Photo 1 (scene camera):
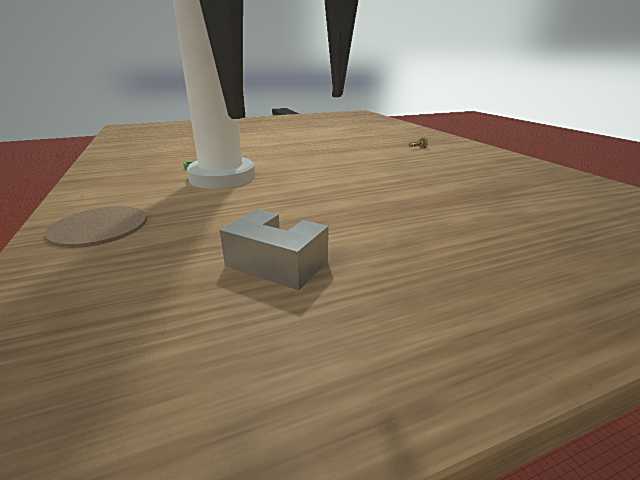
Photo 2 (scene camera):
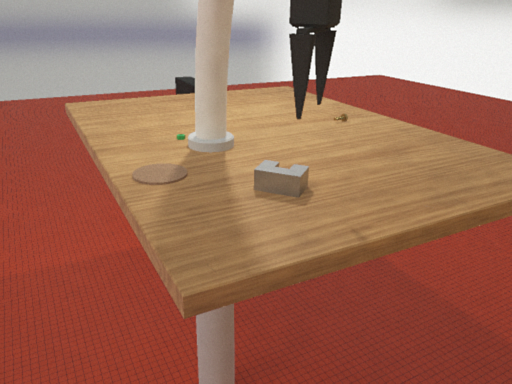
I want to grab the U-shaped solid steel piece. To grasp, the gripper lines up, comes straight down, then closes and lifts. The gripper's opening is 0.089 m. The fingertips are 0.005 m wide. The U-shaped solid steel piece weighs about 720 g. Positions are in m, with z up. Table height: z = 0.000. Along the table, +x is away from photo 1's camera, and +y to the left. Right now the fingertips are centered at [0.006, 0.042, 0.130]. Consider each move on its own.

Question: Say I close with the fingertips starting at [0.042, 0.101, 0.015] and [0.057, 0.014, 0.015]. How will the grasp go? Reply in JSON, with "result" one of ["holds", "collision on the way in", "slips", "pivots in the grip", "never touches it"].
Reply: {"result": "slips"}

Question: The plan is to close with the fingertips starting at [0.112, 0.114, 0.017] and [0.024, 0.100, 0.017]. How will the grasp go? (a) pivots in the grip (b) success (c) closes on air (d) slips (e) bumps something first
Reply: d

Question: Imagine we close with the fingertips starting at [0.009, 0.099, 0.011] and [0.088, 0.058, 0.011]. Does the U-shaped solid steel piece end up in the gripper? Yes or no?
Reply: Yes

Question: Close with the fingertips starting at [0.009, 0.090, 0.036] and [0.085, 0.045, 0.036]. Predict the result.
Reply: The fingers miss it, and close on air.

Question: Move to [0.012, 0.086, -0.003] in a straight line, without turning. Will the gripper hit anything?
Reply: Yes.

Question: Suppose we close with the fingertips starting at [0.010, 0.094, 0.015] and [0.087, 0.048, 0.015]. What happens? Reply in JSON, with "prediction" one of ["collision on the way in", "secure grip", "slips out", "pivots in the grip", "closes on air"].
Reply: {"prediction": "secure grip"}

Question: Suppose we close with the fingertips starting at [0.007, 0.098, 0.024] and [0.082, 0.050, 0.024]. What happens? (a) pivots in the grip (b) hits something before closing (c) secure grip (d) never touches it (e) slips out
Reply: c

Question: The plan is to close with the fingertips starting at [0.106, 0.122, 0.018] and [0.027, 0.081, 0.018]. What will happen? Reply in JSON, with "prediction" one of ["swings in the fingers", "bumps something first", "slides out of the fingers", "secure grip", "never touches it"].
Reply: {"prediction": "slides out of the fingers"}

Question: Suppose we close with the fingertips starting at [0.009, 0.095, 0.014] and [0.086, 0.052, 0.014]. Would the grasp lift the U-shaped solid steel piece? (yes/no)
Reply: yes

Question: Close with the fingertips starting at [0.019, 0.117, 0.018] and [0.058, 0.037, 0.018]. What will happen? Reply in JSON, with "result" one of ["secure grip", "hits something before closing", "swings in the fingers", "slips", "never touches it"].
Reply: {"result": "hits something before closing"}

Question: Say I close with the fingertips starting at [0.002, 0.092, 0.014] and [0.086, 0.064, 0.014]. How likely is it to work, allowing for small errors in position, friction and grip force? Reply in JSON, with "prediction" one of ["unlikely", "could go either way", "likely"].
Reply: {"prediction": "likely"}

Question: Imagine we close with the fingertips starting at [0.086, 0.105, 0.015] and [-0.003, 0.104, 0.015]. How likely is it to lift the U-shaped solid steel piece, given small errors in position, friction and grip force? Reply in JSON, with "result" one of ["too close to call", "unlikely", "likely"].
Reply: {"result": "unlikely"}

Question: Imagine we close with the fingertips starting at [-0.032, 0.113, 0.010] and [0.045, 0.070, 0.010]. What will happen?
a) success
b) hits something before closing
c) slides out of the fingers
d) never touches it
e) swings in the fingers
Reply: b
